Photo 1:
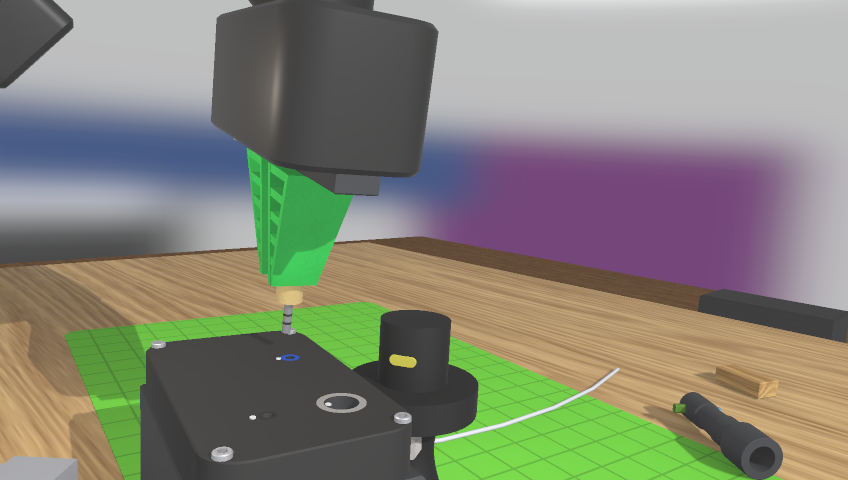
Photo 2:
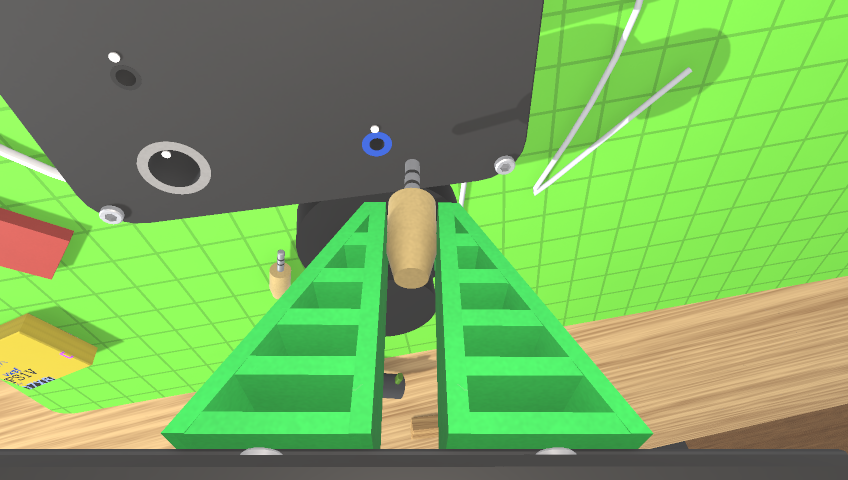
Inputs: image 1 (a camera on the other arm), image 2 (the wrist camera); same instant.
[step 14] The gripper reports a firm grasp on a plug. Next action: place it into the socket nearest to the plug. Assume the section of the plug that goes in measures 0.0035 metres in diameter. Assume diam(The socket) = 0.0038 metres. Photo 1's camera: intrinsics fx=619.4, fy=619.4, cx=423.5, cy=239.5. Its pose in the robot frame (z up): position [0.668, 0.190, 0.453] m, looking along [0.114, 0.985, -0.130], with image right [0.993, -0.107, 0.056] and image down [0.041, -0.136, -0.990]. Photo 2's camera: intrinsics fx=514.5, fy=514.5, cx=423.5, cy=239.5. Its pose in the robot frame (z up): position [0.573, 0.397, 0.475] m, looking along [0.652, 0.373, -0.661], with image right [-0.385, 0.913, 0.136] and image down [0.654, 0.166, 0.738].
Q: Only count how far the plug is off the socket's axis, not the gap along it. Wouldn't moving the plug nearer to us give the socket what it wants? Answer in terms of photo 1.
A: Yes

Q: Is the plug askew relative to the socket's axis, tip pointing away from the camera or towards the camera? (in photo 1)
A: Away

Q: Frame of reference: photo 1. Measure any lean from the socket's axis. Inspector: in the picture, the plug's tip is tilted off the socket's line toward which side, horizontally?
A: Left

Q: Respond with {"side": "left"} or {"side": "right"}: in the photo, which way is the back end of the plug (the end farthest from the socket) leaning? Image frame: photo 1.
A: {"side": "right"}
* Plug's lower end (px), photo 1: [286, 333]
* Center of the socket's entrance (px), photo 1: [290, 357]
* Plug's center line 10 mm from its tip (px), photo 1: [288, 309]
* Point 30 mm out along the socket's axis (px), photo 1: [292, 283]
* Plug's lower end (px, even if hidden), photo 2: [412, 163]
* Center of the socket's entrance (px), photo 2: [377, 144]
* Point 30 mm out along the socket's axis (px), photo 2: [387, 232]
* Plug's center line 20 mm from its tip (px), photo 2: [411, 225]
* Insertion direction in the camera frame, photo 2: [-0.14, -0.74, 0.66]
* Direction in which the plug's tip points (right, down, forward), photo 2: [-0.01, -0.76, 0.65]
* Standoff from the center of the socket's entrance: 7.8 mm
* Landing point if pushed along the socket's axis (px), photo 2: [408, 143]
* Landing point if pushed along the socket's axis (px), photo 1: [285, 351]
